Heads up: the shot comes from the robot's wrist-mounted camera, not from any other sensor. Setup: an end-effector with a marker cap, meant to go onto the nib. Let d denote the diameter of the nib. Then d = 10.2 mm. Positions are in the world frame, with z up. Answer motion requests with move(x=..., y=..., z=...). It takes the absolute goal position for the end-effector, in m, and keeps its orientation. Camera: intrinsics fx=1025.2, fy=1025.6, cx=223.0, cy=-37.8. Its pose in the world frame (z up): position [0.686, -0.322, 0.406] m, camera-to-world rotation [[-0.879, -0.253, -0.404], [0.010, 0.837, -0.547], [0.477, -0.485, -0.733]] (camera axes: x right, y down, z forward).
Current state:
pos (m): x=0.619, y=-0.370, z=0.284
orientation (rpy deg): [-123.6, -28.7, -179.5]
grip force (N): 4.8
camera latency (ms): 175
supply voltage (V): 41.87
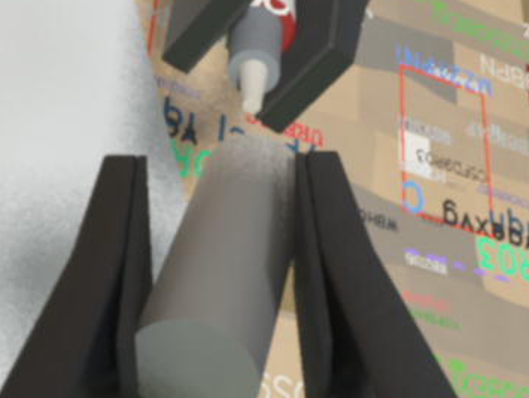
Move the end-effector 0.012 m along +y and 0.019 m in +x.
move(x=0.638, y=-0.358, z=0.284)
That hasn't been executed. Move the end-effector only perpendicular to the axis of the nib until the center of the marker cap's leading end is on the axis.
move(x=0.620, y=-0.369, z=0.282)
